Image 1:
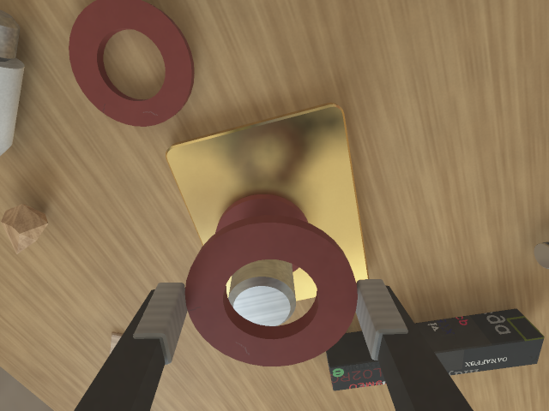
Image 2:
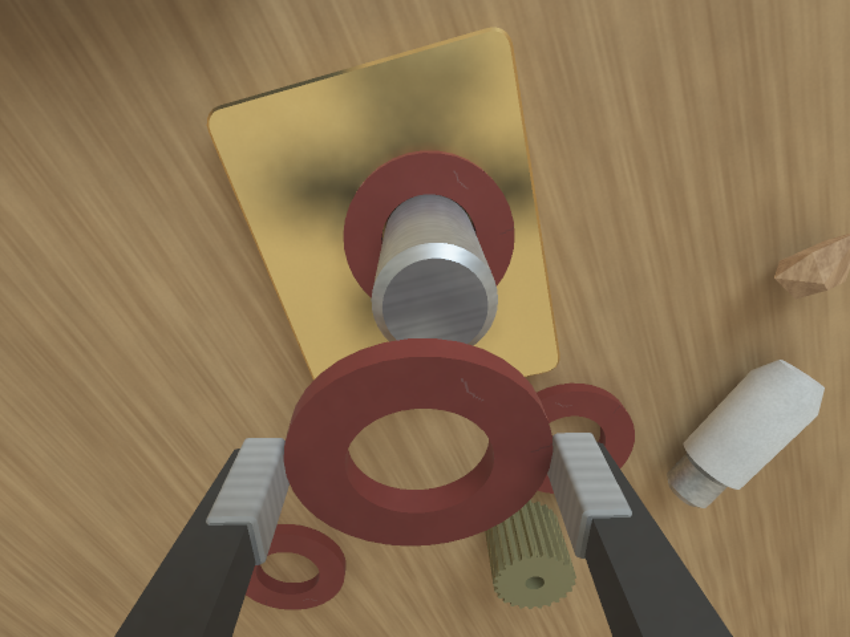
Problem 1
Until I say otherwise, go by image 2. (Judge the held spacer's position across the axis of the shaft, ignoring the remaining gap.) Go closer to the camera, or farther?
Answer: Closer.
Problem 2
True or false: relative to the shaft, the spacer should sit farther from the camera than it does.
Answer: False
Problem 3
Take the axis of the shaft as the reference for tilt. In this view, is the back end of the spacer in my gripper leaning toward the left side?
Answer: No
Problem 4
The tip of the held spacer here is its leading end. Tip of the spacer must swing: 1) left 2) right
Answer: 2
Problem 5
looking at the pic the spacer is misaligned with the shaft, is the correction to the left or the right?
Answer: to the right
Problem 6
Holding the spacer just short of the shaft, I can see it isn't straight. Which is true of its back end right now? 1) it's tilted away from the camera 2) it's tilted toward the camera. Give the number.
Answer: 1
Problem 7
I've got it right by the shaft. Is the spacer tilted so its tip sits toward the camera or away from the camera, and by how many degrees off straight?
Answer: Tip toward the camera, 5.7°
